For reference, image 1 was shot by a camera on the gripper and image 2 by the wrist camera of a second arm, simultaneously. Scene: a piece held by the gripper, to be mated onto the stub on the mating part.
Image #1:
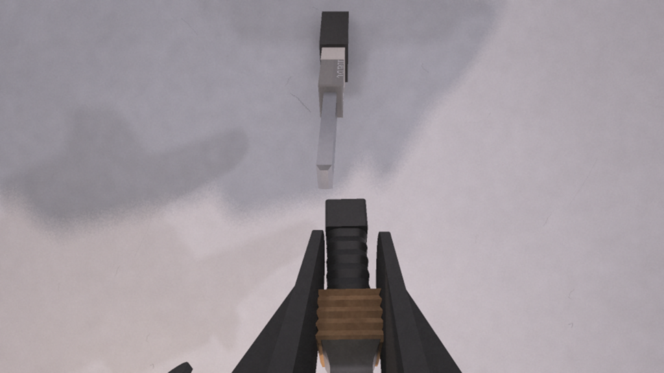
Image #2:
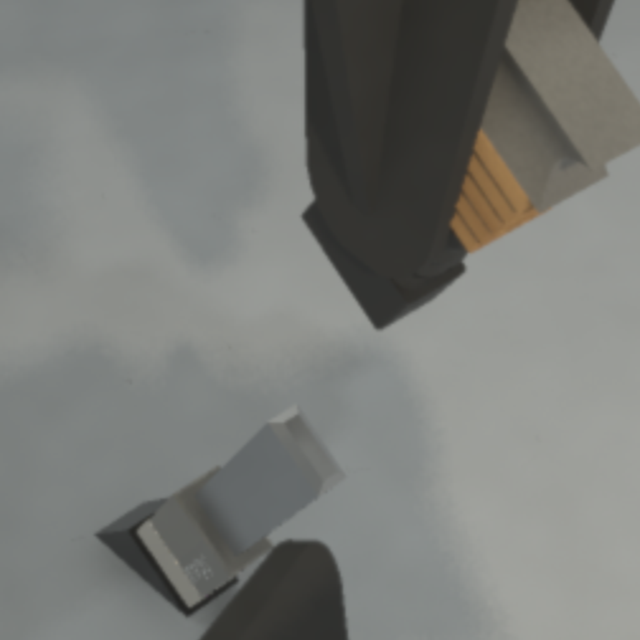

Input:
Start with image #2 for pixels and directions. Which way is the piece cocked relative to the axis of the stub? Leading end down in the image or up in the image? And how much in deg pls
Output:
2° down
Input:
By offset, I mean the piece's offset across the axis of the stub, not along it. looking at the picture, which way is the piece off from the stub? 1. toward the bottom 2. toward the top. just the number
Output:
2
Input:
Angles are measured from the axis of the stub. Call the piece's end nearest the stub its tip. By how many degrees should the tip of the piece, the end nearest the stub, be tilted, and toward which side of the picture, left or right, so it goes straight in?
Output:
3° to the right
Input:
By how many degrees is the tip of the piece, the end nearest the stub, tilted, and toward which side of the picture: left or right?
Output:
3° to the left
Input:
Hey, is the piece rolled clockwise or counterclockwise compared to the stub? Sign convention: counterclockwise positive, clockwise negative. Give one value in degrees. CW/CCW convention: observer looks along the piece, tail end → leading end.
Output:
0
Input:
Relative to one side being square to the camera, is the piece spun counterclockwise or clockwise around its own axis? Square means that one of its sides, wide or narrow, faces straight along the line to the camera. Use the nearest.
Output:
Clockwise
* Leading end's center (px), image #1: [345, 218]
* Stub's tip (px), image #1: [324, 179]
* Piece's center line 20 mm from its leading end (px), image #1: [347, 283]
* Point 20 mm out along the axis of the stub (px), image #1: [320, 224]
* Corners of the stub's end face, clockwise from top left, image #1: [319, 170], [327, 170], [328, 189], [321, 188]
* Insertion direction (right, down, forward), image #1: [0.05, -0.76, 0.65]
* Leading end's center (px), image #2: [367, 257]
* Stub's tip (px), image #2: [310, 447]
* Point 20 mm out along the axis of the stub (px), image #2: [361, 404]
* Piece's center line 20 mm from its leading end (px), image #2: [440, 185]
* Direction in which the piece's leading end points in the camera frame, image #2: [-0.57, 0.33, 0.76]
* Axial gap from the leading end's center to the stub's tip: 28.0 mm
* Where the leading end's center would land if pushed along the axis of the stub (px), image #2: [296, 334]
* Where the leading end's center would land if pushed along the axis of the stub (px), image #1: [347, 150]
